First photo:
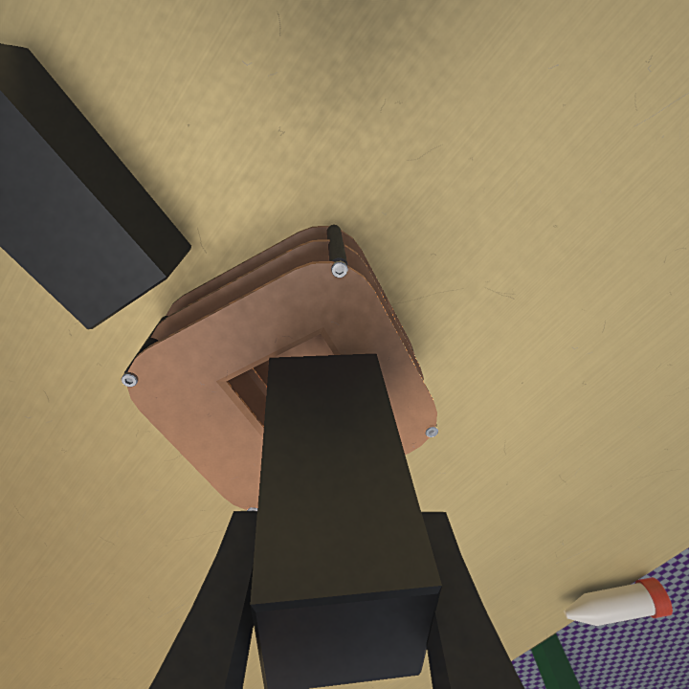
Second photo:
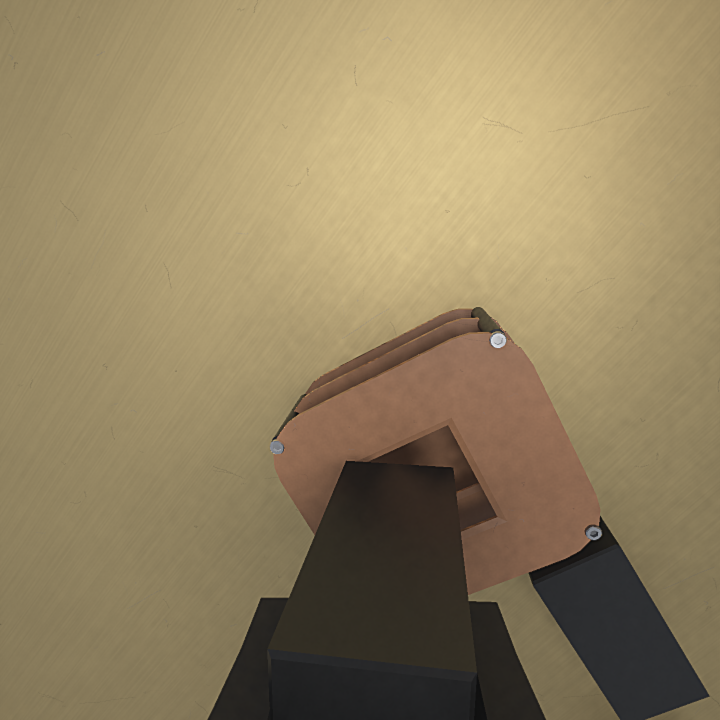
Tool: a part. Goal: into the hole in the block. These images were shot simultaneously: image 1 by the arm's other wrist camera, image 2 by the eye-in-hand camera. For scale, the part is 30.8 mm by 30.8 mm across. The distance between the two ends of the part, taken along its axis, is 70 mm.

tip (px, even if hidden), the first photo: [323, 395]
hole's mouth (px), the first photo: [300, 398]
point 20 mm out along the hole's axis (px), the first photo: [298, 441]
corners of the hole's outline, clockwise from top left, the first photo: [225, 383], [320, 335], [370, 413], [283, 454]
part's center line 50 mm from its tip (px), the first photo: [337, 544]
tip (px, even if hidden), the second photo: [397, 511]
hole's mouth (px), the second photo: [422, 495]
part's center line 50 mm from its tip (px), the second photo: [380, 647]
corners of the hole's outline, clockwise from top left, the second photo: [347, 472], [448, 426], [498, 518], [399, 559]
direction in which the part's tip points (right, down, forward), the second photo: [0.12, -0.19, 0.97]
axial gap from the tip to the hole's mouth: 3.5 mm
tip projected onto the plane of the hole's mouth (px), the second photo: [398, 505]
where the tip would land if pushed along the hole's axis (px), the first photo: [323, 389]

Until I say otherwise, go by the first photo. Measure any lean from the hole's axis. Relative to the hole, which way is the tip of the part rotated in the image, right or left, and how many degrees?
Left, 2 degrees

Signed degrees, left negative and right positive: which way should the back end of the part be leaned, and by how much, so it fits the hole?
-2°

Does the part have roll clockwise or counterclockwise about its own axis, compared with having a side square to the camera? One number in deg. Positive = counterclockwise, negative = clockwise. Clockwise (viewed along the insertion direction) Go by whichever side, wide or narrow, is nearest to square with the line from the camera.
-4

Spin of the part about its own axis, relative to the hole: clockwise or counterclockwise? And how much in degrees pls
clockwise, 29 degrees

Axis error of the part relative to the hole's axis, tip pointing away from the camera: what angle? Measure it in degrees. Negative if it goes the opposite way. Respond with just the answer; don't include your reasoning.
-4

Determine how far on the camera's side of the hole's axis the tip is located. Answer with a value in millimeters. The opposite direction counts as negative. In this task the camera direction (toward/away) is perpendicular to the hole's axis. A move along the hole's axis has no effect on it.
3.7
